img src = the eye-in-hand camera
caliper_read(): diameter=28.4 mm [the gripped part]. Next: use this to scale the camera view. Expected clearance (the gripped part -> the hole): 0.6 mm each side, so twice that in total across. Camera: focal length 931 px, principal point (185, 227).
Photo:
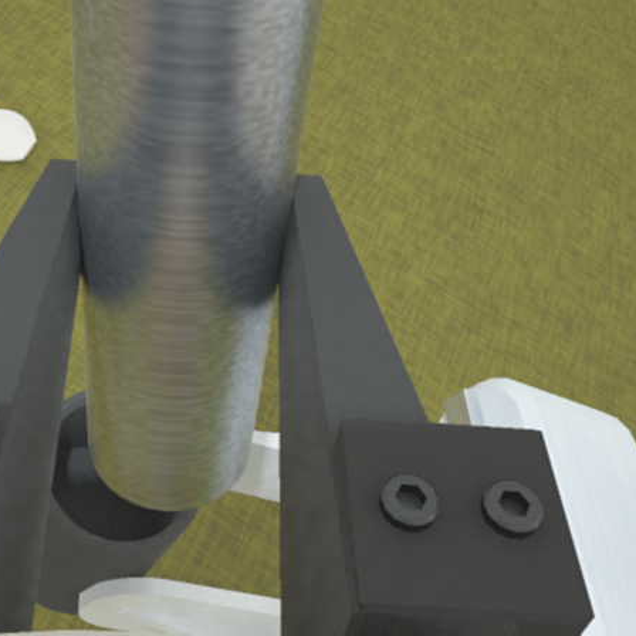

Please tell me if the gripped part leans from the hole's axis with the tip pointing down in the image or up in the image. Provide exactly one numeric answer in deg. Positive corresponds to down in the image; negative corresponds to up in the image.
8
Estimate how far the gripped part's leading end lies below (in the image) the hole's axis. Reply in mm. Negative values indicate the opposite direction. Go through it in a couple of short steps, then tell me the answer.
Tip at (169, 437), hole at (121, 465)
Gap along the axis ≈ 24.5 mm
Pushed straight in, it lands at (129, 492)
Its miss has a component of 26.2 px down in the image
Scale that way ≈ 4.84 px/mm
Offset = 26.2 / 4.84 = 5.4 mm
Answer: 5.4
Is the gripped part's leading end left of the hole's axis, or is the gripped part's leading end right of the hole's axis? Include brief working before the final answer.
Tip at (169, 437), hole at (121, 465)
Gap along the axis ≈ 24.5 mm
Pushed straight in, it lands at (129, 492)
Its miss has a component of 9.9 px right
Scale that way ≈ 4.98 px/mm
Offset = 9.9 / 4.98 = 2.0 mm
Answer: right
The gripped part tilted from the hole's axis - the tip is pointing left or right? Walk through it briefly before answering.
Tip at (169, 437)
50 mm back along its center line: (182, 227)
If it were straight, that would be at (286, 276)
The difference has a component of 98.1 px left
At about 6.98 px/mm, that's 98.1 / 6.98 = 14.1 mm
Its tail end leans asin(14.1 / 50) = 16° that way, so its tip points right
Answer: right
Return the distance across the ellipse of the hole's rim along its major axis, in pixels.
151 px
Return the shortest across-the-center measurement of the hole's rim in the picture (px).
135 px
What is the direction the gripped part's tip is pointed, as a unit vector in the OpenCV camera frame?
[-0.05, 0.73, 0.68]
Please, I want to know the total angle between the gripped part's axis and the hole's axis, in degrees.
18°
